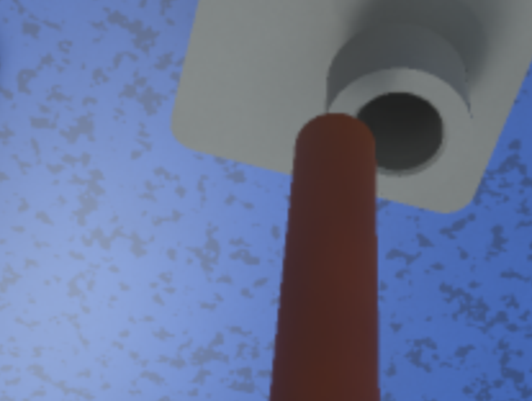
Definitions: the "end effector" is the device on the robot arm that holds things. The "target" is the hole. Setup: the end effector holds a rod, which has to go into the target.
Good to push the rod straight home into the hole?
No. Swing the rod's rear end 4.3 degrees to the far side, pivoting on its tip. Move the rod 8.1 mm right and 3.6 mm to the far side. Then push it straight in.

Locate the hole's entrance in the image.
(398,134)

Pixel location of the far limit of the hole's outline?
(397,172)

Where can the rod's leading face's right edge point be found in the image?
(375,149)

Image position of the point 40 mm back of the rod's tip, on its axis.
(327,341)

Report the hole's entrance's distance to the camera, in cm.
16.4 cm

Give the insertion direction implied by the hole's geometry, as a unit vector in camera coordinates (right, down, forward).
[0.00, -0.60, 0.80]

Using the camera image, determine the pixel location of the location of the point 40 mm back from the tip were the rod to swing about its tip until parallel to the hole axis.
(324,365)

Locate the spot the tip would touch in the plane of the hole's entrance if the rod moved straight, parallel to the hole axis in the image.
(337,110)
